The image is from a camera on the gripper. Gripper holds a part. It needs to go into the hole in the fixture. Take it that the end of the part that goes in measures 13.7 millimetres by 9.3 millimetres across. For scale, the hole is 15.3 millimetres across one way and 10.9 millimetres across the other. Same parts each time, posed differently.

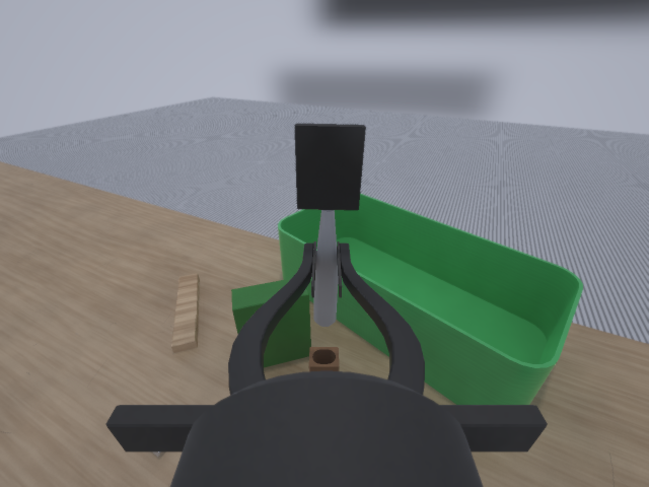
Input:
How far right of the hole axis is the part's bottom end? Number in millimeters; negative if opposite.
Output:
+1

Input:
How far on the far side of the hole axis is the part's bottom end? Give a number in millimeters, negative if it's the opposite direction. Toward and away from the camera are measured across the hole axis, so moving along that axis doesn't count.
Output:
+4

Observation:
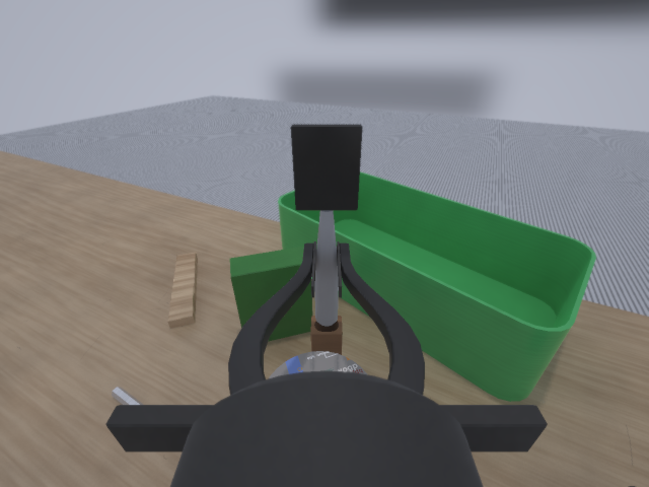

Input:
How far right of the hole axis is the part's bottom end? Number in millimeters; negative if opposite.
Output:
0

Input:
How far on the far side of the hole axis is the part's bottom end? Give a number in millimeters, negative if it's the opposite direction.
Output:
0

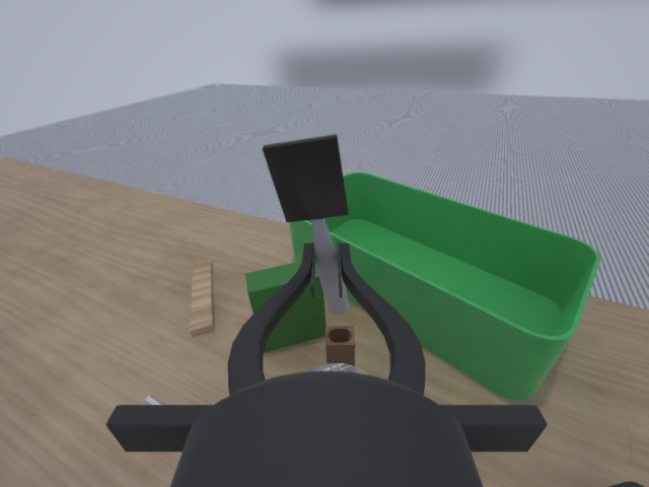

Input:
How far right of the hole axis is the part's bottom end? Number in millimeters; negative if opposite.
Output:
0

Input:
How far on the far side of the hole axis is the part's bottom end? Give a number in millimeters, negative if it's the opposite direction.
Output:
+6

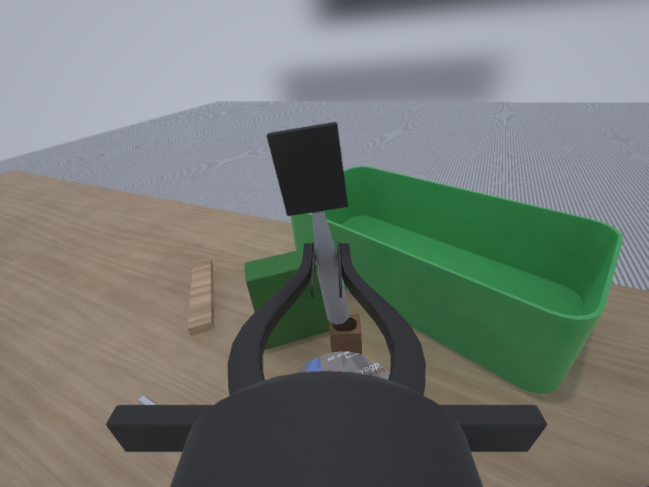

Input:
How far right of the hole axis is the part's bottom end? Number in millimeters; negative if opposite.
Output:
-4

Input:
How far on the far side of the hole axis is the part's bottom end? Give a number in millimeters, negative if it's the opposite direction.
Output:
+2

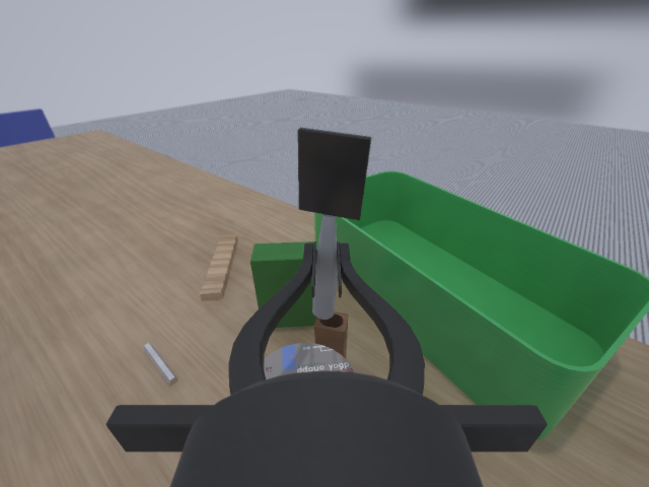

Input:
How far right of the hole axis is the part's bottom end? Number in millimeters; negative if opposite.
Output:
-6

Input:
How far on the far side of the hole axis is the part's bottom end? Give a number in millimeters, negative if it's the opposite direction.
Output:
+2

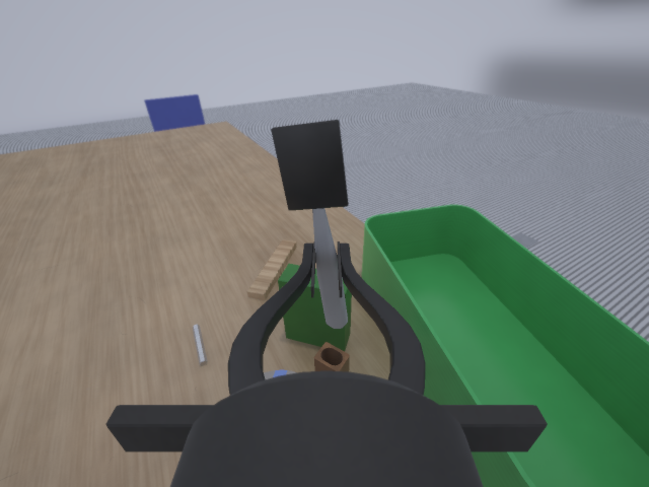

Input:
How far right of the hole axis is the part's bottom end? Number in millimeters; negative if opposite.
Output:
+4

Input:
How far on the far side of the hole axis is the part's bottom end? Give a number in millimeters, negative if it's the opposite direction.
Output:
+2

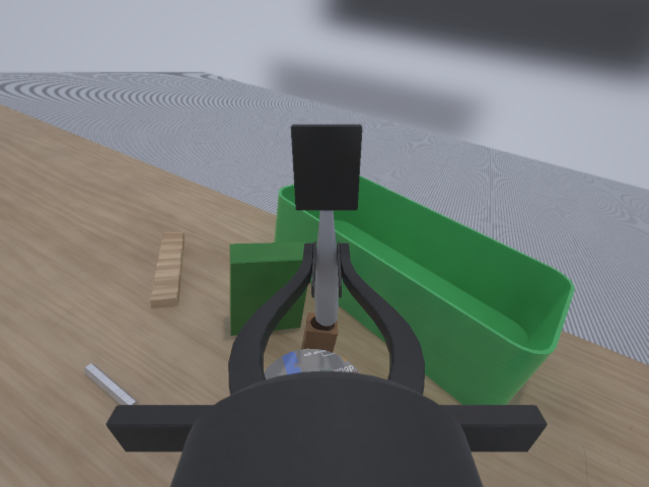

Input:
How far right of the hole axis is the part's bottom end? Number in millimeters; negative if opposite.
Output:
+2

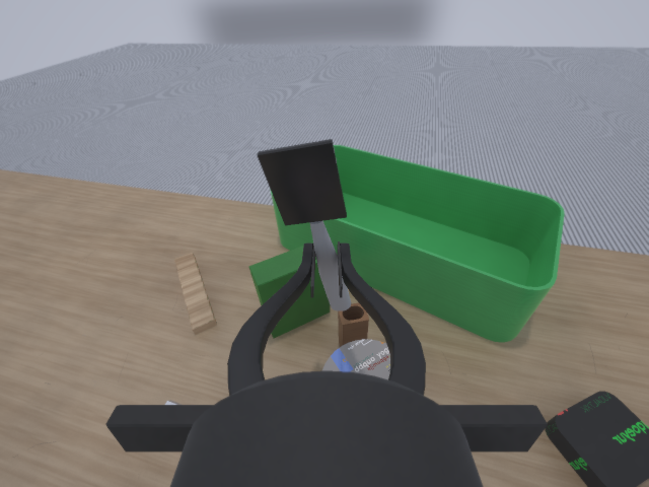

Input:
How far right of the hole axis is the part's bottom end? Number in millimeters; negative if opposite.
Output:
-8

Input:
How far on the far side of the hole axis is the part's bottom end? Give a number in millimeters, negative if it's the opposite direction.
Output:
-6
